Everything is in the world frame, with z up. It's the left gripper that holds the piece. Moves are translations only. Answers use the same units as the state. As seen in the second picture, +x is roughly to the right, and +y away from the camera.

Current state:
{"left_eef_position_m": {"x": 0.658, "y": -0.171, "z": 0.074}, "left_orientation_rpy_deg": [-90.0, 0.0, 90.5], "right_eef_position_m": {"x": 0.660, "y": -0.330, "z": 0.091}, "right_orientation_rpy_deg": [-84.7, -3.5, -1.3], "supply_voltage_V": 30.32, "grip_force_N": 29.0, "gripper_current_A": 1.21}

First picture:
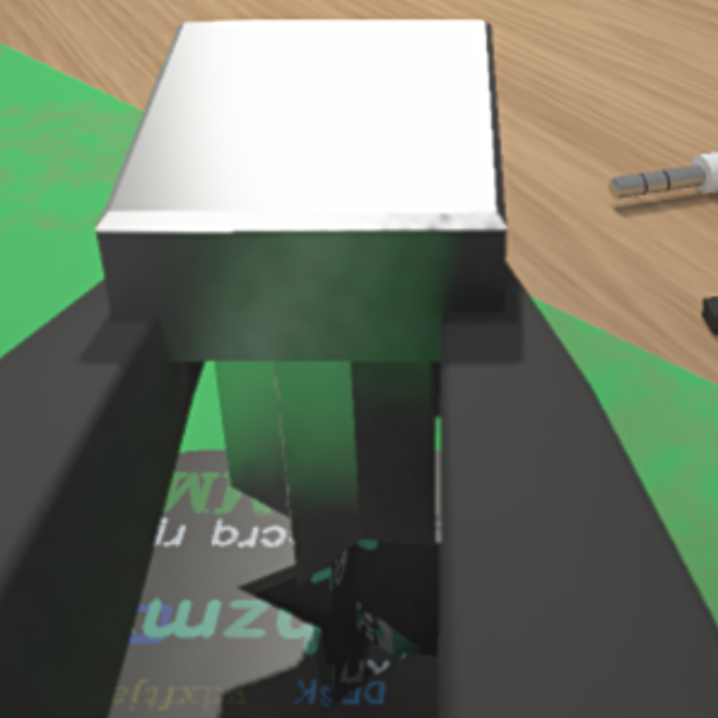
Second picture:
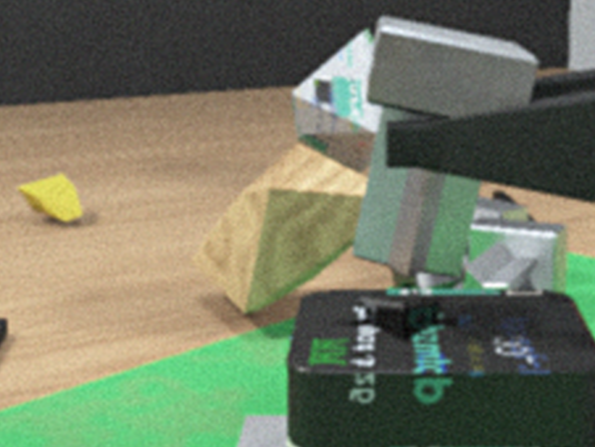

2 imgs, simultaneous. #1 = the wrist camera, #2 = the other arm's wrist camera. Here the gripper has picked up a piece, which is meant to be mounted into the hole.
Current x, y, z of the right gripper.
{"x": 0.660, "y": -0.330, "z": 0.091}
